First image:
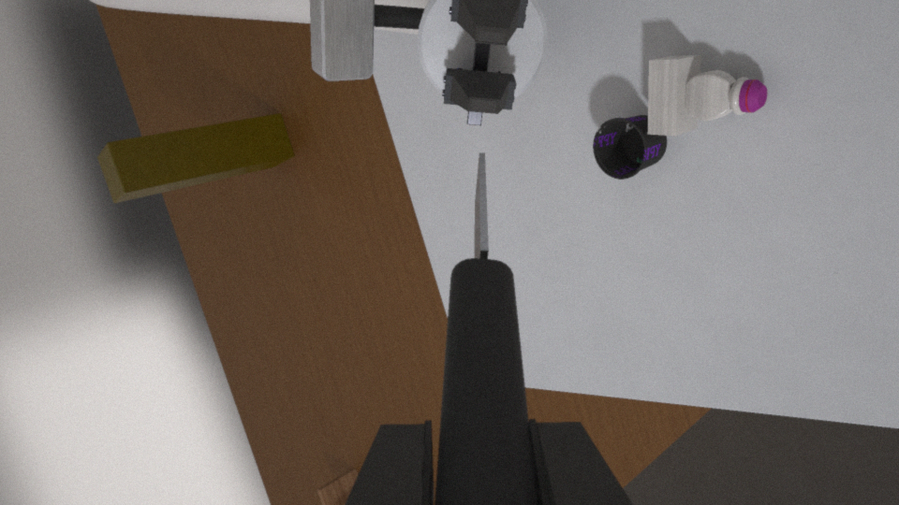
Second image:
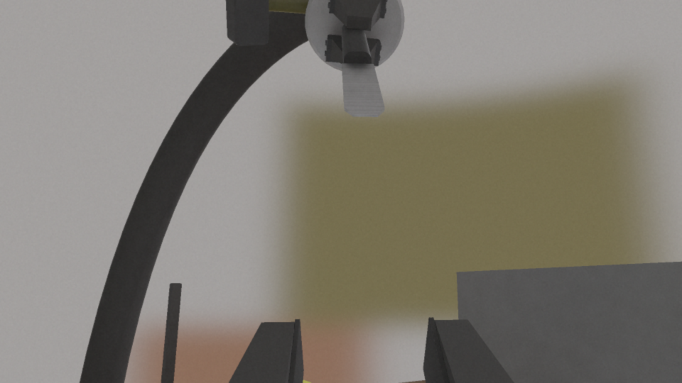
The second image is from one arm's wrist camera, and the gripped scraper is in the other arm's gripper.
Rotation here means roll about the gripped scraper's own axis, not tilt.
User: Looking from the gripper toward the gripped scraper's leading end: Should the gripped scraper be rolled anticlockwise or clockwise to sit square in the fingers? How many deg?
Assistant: 4 degrees anticlockwise

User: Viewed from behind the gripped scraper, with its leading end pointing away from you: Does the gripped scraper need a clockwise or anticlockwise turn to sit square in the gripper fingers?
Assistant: Anticlockwise
